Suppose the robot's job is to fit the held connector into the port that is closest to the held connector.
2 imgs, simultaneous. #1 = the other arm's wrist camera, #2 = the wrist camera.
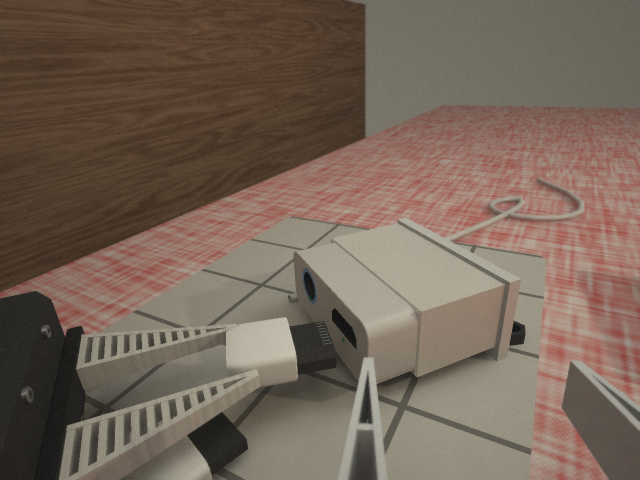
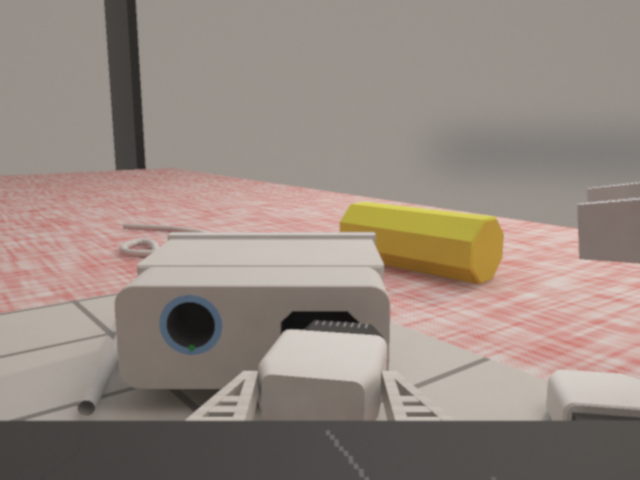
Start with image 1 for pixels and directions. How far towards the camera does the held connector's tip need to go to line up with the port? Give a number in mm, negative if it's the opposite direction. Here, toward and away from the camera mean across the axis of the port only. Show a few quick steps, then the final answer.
Image 1: tip at [329, 340], port at [343, 326]
Image 2: tip at [342, 336], port at [319, 325]
Let g be the gap along the axis, d the offset away from image 1's camera, and s the offset downward in image 1
s ≈ 4.1 mm
In image 1 it looks 7.7 mm out along the axis: 0.93 g + 0.35 d = 7.7
In image 2 it looks 6.6 mm across the axis (right is positive): -0.77 d + 0.64 s = 6.6
Solving: g = 10.2 mm, d = -5.2 mm
Final answer: -5.2
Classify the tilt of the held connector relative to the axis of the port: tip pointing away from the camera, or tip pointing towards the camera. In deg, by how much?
Towards, 8°
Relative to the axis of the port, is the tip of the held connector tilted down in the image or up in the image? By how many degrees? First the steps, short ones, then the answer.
Tip at [329, 340]
30 mm back along its center line: [258, 352]
If it were straight, that would be at [261, 362]
The difference has a component of 10.4 px up in the image
At about 2.53 px/mm, that's 10.4 / 2.53 = 4.1 mm
Its back end leans asin(4.1 / 30) = 8° that way, so its tip points down in the image
Final answer: Down, 8°
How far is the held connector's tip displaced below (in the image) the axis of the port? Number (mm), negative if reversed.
4.1
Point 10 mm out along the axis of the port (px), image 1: [323, 332]
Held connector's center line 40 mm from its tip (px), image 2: [314, 397]
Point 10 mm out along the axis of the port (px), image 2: [319, 336]
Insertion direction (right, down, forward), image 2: [0.00, -0.19, 0.98]
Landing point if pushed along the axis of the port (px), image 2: [341, 324]
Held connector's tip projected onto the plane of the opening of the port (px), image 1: [350, 333]
